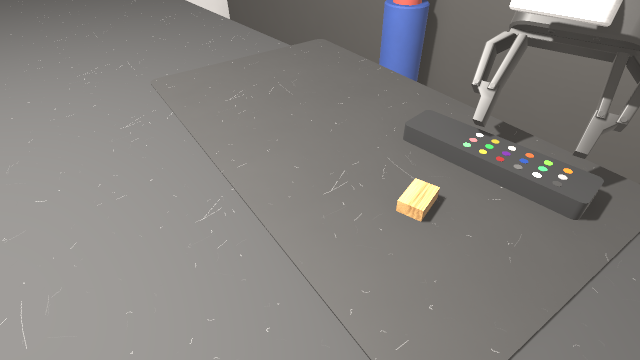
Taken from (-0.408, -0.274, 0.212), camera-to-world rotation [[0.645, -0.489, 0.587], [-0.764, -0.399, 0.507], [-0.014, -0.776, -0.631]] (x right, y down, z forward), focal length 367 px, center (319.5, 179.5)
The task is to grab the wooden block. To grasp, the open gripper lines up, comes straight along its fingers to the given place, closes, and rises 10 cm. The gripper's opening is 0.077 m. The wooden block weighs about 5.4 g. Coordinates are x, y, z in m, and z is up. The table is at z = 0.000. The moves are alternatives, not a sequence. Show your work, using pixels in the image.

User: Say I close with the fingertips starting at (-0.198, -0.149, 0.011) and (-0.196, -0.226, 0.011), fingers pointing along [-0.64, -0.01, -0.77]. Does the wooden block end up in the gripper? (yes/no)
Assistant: Open fingertips: (370, 183) and (456, 223)
Their height above the table: 0.011 m
Way in: clear.
The fingers overlap it by 0.010 m from their tips.
Width at the pads: 0.021 m
Once gripped, the pads press on it head-on.
Weight: about 5.4 g
Center of mass: (418, 199)
The pads can hold that.
Answer: yes

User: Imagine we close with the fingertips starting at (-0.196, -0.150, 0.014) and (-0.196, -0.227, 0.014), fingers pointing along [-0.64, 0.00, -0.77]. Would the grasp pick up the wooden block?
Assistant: Open fingertips: (372, 180) and (458, 221)
Their height above the table: 0.014 m
Way in: clear.
The fingers overlap it by 0.006 m from their tips.
Width at the pads: 0.022 m
Once gripped, the pads press on it about 5° from head-on.
Weight: about 5.4 g
Center of mass: (418, 199)
The pads can hold that.
Answer: Yes

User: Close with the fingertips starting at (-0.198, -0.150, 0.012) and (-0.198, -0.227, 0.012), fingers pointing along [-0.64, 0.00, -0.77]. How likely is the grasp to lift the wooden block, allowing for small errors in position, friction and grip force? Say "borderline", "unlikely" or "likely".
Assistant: Open fingertips: (370, 183) and (456, 224)
Their height above the table: 0.012 m
Way in: clear.
The fingers overlap it by 0.009 m from their tips.
Width at the pads: 0.022 m
Once gripped, the pads press on it head-on.
Weight: about 5.4 g
Center of mass: (418, 199)
The pads can hold that.
Answer: likely
